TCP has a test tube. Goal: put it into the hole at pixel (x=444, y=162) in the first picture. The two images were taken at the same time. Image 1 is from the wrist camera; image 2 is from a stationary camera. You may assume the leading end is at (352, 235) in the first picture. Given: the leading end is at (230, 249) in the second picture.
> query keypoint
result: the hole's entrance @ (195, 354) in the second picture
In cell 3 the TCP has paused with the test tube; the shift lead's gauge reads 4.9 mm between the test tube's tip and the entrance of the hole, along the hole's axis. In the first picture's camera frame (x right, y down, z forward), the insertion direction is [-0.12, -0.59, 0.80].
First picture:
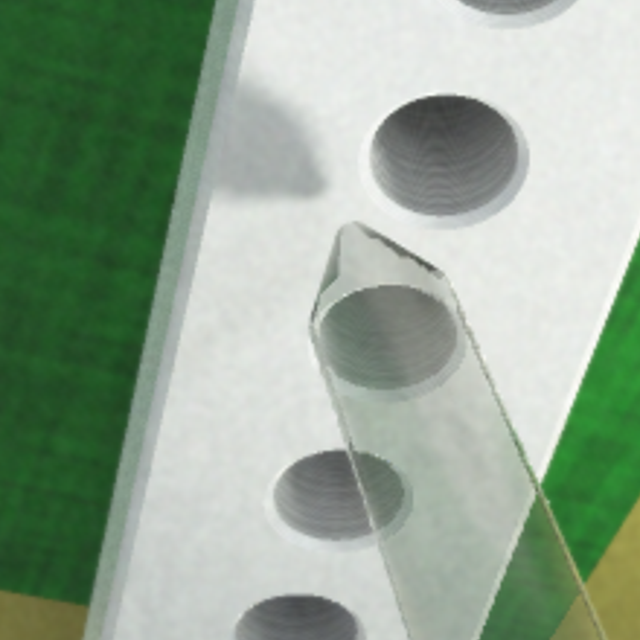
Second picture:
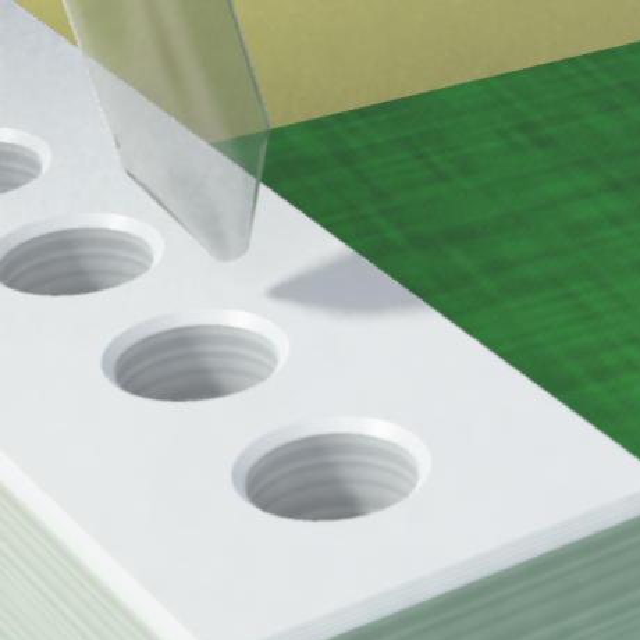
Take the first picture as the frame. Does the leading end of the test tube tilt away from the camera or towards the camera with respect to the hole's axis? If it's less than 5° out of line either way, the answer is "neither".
neither
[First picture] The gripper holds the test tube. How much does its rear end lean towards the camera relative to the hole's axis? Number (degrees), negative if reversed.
-1
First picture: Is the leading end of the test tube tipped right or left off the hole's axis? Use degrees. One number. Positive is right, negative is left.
-12
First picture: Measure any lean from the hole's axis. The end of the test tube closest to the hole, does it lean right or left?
It leans left.
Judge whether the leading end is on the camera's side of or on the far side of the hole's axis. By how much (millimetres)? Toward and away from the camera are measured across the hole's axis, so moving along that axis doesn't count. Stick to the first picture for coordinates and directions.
far side, 4 mm
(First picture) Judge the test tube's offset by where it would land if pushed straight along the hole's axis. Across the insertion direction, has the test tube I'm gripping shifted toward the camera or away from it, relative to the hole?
It has shifted away from the camera.
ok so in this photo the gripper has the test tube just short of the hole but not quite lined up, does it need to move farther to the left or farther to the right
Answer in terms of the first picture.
farther to the right
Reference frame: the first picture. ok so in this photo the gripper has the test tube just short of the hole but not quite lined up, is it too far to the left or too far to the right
too far to the left
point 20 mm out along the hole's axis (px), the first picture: (457, 302)
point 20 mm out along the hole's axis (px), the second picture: (169, 138)
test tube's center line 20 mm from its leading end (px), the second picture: (166, 56)
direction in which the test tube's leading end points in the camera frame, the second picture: [0.16, 0.73, 0.66]
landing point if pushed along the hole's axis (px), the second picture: (236, 300)
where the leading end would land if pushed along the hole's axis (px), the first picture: (351, 203)
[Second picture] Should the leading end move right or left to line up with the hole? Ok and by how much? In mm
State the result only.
left, 4 mm
